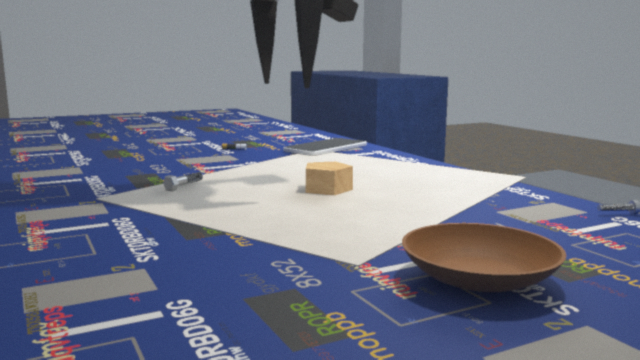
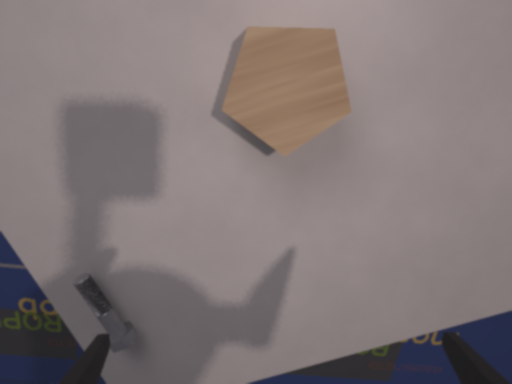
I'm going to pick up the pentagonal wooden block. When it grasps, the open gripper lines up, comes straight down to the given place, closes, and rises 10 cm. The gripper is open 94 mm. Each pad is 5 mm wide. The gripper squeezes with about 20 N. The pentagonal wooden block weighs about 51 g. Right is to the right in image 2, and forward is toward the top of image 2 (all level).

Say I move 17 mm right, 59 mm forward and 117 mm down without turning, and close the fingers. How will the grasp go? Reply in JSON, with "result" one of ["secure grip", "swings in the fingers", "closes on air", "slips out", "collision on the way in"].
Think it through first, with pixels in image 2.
Open fingertips: (203, 74) and (387, 77)
Their height above the table: 17 mm
Way in: clear.
The fingers overlap it by 15 mm from their tips.
Width at the pads: 56 mm
Once gripped, the pads press on it about 20° from head-on.
Weight: about 51 g
Center of mass: (284, 85), 5 mm horizontally from the middle of where it's gripped
The pads can hold that.
Answer: {"result": "secure grip"}
